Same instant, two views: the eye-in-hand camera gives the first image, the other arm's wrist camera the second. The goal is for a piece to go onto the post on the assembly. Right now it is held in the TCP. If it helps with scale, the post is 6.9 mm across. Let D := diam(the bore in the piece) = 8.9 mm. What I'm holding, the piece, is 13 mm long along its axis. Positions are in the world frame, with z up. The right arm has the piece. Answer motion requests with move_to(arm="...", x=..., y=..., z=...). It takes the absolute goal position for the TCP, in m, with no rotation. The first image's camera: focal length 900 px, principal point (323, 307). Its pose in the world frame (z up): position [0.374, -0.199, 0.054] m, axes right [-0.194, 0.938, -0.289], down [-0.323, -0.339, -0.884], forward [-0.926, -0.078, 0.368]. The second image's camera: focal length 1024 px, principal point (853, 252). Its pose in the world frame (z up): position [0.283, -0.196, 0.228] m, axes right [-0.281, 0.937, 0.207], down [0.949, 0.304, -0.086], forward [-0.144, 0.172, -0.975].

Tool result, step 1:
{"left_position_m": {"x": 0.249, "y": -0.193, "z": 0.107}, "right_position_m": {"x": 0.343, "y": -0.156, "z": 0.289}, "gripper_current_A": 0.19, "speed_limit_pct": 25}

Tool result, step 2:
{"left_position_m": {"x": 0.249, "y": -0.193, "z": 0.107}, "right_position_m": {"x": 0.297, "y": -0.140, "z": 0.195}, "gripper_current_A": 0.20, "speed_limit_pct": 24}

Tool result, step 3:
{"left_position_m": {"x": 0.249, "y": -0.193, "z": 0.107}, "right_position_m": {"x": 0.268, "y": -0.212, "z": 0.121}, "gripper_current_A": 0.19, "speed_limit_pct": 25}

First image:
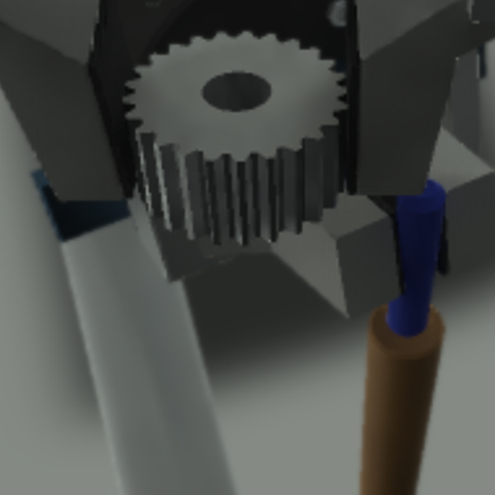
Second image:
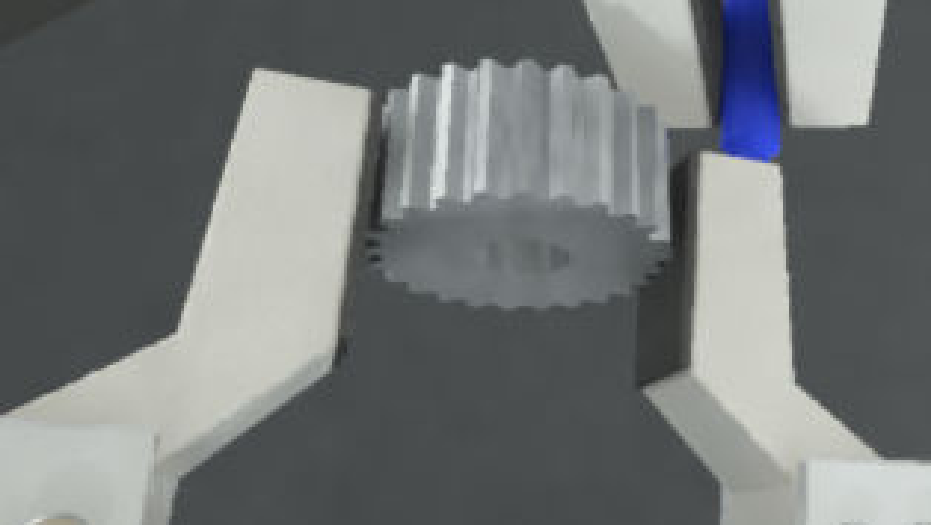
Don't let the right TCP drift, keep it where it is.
move_to(arm="right", x=0.268, y=-0.212, z=0.121)
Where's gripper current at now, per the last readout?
0.19 A
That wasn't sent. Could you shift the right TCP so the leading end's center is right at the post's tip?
move_to(arm="right", x=0.261, y=-0.189, z=0.113)
